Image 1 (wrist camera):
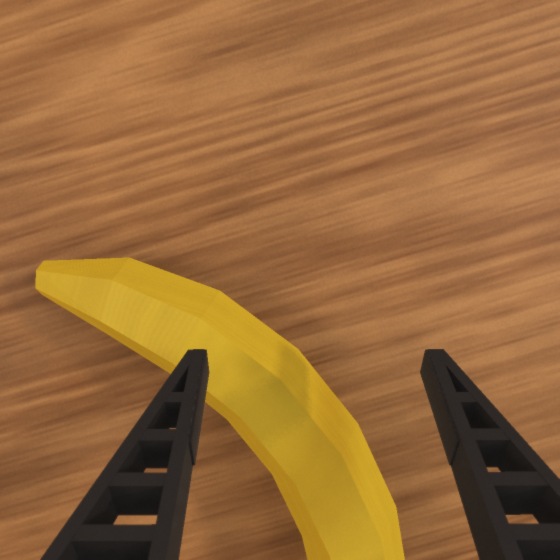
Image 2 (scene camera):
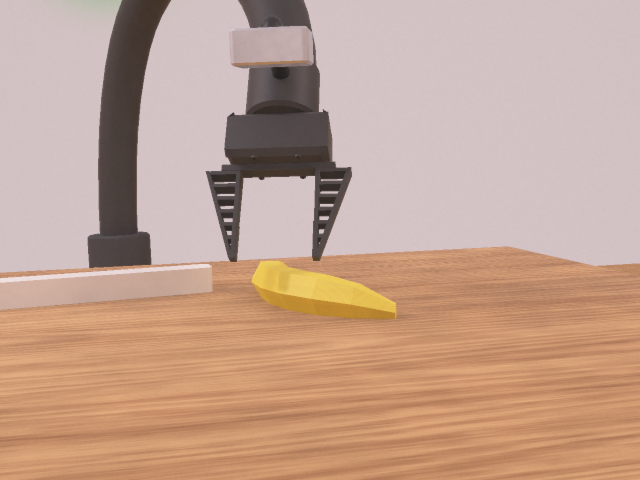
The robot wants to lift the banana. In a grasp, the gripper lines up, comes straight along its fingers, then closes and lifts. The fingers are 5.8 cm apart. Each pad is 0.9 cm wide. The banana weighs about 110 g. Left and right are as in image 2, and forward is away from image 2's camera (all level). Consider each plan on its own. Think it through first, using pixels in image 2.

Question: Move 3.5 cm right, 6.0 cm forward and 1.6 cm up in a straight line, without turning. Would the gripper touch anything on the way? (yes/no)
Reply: Path of the gripper's tip: [274, 259] to [320, 229]
Height above the table: 4.1 cm to 5.7 cm
Nothing is in the way.
Answer: no

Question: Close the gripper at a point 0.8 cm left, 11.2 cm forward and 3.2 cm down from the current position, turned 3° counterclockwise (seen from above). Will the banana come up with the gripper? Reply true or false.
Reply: Open fingertips: [243, 278] and [306, 277]
Their height above the table: 0.9 cm
Way in: clear.
The fingers overlap it by 1.6 cm from their tips.
Width at the pads: 2.7 cm
Once gripped, the pads press on it about 5° from head-on.
Weight: about 110 g
Center of mass: [293, 285]
The pads can hold that.
Answer: true
